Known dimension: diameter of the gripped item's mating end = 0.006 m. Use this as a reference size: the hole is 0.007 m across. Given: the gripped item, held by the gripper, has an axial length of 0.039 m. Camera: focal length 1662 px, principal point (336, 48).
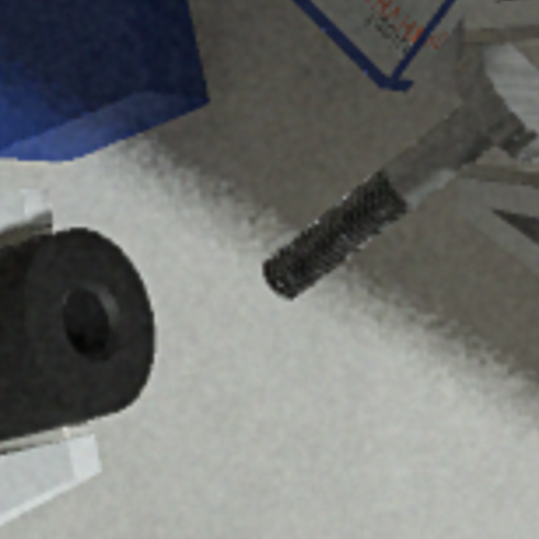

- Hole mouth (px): (92, 320)
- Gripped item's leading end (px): (279, 280)
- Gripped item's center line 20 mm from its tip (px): (398, 187)
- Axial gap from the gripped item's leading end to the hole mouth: 0.16 cm
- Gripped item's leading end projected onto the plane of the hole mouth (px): (268, 283)
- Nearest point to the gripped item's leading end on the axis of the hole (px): (104, 316)
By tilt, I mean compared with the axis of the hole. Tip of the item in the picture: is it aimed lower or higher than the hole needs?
lower
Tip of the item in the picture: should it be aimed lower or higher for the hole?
higher
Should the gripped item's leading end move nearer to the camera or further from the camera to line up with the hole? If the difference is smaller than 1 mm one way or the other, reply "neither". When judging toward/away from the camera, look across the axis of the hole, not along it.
Nearer
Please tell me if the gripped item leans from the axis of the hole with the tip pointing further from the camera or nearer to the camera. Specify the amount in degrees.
2° nearer
